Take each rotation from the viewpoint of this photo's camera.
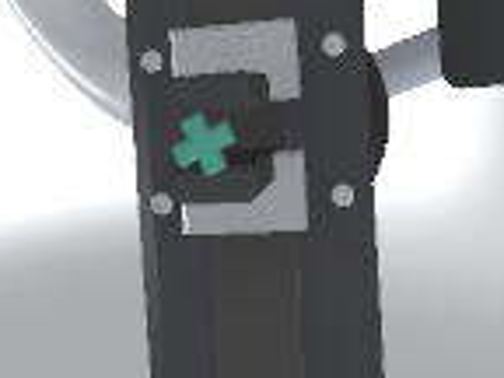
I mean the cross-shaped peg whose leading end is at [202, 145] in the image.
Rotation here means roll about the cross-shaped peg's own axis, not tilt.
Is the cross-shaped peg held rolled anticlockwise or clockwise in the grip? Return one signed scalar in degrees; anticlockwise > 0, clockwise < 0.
23
